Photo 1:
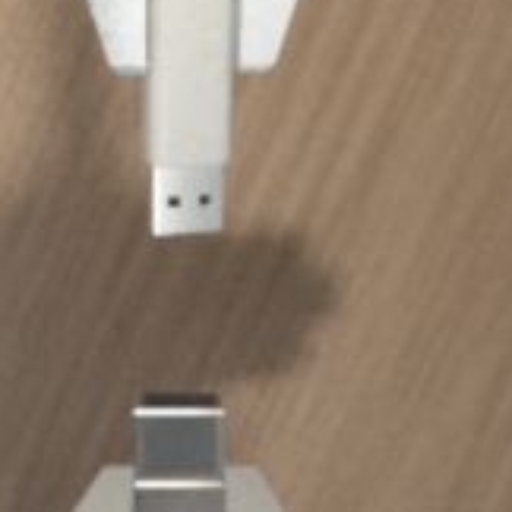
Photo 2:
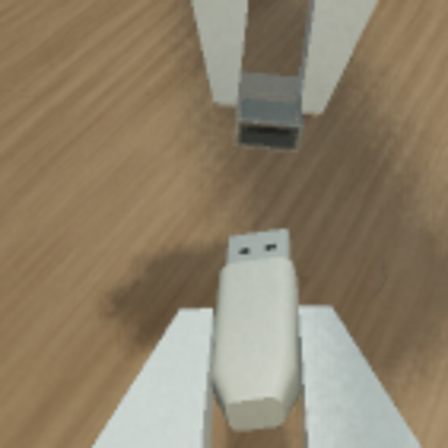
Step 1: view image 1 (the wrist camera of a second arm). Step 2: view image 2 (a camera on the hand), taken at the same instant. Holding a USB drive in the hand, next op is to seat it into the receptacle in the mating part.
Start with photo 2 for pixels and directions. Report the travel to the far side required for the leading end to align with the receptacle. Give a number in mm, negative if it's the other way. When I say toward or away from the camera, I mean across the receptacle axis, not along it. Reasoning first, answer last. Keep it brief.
Photo 2: leading end at [260, 241], receptacle at [268, 136]
Photo 1: leading end at [185, 229], receptacle at [180, 401]
Let g be the gap along the axis, d the offset away from photo 2's camera, and s the offset to the right in photo 2
s ≈ -1.7 mm
In photo 2 it looks 20.8 mm out along the axis: 0.51 g + 0.86 d + 0.01 s = 20.8
In photo 1 it looks 28.3 mm out along the axis: 0.89 g + 0.45 d - 0.04 s = 28.3
Solving: g = 27.8 mm, d = 7.7 mm
Final answer: -7.7
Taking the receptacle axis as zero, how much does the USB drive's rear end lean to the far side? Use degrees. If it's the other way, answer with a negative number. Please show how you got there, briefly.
If it were straight, the USB drive would be seen about 37° from end-on
It's seen about 36° from end-on
Its rear end leans 37 - 36 = 1° to the near side, so its leading end points to the far side
Final answer: -1
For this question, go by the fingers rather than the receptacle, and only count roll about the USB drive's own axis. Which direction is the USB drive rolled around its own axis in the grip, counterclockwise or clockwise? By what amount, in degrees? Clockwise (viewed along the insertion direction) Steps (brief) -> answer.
Across its leading end, its midline runs from [230, 245] to [289, 236]
Square in the fingers, that would run from [230, 241] to [289, 240]
So it's rolled about 9° counterclockwise
Final answer: counterclockwise, 9 degrees
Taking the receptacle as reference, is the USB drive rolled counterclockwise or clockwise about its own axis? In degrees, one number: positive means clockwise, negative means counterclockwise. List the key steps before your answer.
Across its leading end, its midline runs from [230, 245] to [289, 236]
Matched to the receptacle, that would run from [230, 238] to [289, 244]
So it's rolled about 17° counterclockwise
Final answer: -17
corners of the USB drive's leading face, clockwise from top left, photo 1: [147, 228], [214, 223], [222, 230], [153, 236]
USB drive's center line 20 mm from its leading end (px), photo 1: [186, 113]
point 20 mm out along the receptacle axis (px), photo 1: [179, 288]
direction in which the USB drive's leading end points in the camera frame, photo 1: [-0.01, 0.97, 0.25]
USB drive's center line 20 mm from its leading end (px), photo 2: [258, 307]
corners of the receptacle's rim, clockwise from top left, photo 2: [241, 124], [296, 129], [294, 148], [239, 142]
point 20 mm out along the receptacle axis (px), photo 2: [268, 186]
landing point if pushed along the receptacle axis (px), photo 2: [260, 165]
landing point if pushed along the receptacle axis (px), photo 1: [185, 380]
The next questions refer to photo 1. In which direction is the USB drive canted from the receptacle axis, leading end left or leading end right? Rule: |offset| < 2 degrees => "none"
none
